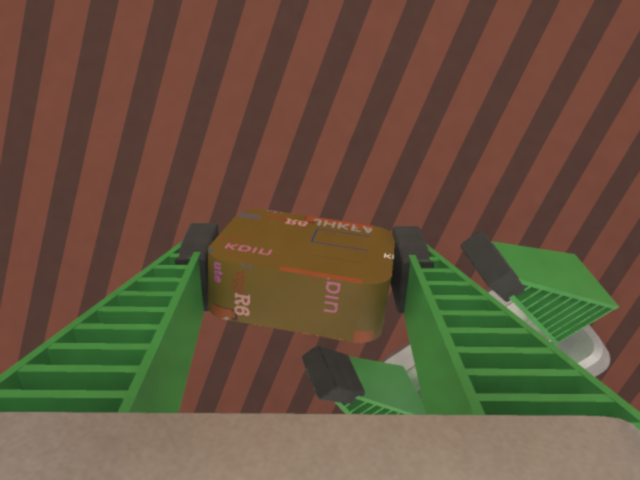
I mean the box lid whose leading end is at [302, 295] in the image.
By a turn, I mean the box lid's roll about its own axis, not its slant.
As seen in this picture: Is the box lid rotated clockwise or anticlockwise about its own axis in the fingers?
Clockwise
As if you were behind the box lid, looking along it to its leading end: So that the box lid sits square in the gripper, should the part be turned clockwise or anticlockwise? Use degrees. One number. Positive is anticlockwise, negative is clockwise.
+10
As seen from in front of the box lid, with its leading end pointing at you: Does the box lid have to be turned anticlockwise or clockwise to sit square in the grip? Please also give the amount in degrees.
10 deg clockwise
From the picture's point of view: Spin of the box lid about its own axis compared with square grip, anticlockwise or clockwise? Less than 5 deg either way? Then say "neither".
Clockwise
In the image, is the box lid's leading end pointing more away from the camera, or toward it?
Away
